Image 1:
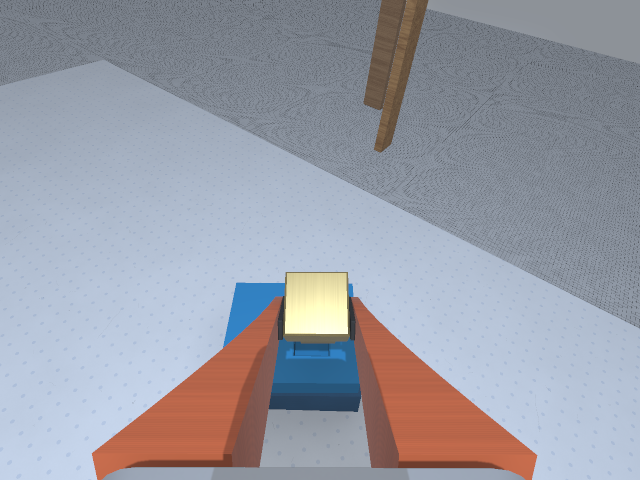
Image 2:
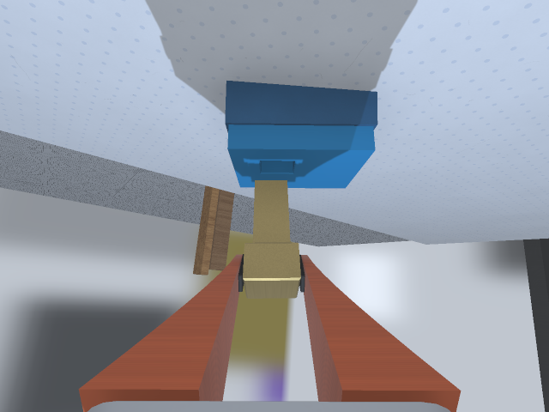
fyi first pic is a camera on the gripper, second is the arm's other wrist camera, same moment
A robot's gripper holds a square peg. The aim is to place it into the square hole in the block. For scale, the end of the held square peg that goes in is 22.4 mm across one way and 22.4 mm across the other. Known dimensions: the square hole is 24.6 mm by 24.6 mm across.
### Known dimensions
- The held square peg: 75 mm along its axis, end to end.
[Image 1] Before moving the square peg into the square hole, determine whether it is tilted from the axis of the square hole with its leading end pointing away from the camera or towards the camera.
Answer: Away
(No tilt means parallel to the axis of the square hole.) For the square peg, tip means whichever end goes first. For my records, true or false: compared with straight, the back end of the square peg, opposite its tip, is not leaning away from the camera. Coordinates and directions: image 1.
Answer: True
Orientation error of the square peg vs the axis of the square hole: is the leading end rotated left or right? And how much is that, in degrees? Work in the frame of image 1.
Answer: Right, 1.1°
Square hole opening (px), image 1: [311, 338]
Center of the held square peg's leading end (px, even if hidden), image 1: [318, 326]
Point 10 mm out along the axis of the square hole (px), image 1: [311, 331]
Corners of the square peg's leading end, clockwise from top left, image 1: [303, 311], [332, 311], [333, 341], [303, 341]
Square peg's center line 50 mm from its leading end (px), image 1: [317, 312]
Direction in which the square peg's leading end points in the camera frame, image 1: [0.01, 0.38, 0.92]
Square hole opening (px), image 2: [277, 167]
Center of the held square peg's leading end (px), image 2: [271, 189]
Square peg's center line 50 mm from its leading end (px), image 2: [271, 251]
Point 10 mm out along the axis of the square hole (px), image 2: [277, 180]
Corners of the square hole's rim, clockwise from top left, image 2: [259, 160], [295, 161], [292, 173], [261, 173]
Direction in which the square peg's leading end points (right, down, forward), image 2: [-0.01, -0.82, 0.58]
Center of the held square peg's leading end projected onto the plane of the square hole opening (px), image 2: [271, 167]
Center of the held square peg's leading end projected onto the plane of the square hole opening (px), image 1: [317, 338]
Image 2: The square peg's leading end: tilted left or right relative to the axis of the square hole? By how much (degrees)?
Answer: Left, 1.0°
